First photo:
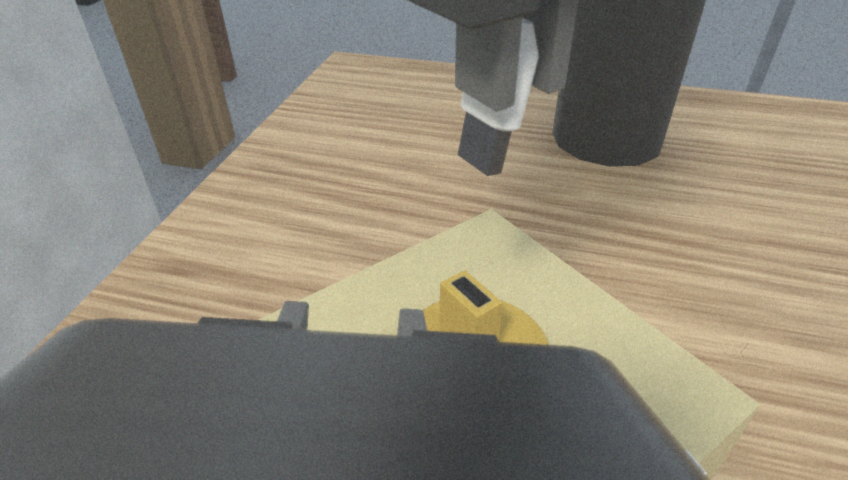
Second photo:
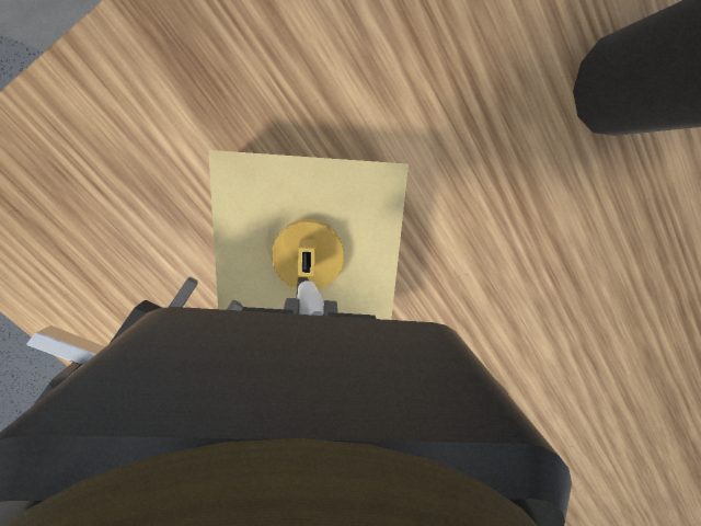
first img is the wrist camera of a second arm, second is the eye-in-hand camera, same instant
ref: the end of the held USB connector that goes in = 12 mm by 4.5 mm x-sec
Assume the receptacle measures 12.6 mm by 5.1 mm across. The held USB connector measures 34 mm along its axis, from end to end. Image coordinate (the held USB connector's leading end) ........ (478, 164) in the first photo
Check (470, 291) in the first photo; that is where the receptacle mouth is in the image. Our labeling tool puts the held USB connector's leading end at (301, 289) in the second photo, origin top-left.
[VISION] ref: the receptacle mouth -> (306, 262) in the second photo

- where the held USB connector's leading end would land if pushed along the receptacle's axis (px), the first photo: (470, 291)
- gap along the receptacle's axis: 43.1 mm
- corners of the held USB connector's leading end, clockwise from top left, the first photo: (456, 155), (470, 153), (501, 174), (487, 176)
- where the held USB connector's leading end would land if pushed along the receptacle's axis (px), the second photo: (306, 262)
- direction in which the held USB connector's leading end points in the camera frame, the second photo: [-0.29, -0.28, 0.92]
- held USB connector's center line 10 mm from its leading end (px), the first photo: (487, 125)
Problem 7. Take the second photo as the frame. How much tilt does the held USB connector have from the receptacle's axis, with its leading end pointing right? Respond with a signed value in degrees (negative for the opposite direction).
-12
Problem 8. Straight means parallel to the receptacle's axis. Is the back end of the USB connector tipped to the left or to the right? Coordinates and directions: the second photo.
right
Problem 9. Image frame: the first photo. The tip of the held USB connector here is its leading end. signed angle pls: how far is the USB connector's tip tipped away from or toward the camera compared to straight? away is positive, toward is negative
-9°
